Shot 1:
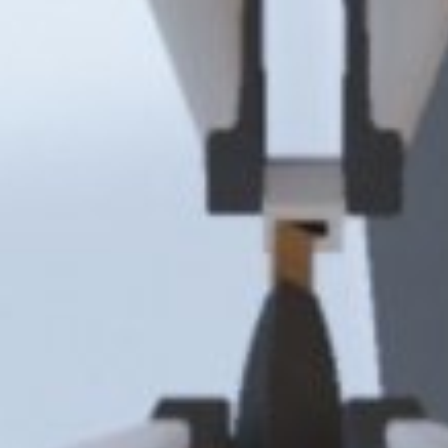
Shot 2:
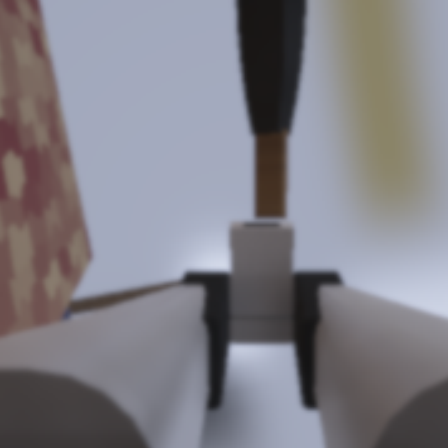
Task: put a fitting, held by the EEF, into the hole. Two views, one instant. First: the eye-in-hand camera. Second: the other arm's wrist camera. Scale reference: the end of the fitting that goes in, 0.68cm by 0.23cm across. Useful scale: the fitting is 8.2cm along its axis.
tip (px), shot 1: (292, 231)
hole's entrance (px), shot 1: (303, 228)
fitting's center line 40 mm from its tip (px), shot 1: (289, 405)
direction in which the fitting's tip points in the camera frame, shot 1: [0.02, -0.62, 0.79]
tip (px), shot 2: (270, 218)
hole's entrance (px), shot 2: (261, 224)
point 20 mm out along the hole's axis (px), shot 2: (261, 123)
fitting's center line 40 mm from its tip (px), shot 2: (271, 18)
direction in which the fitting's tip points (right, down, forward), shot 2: [0.00, 1.00, -0.02]
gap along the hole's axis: 1.1 mm
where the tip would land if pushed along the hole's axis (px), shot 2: (270, 224)
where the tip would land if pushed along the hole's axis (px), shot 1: (292, 228)
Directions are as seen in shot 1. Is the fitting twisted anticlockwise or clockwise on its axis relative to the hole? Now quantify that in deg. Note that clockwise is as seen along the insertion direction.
clockwise, 32°
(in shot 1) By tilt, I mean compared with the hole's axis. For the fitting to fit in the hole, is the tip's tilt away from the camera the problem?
No
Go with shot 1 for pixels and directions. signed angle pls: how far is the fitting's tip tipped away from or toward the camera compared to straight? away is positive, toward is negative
-12°
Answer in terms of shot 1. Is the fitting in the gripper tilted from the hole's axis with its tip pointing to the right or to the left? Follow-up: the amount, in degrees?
0°
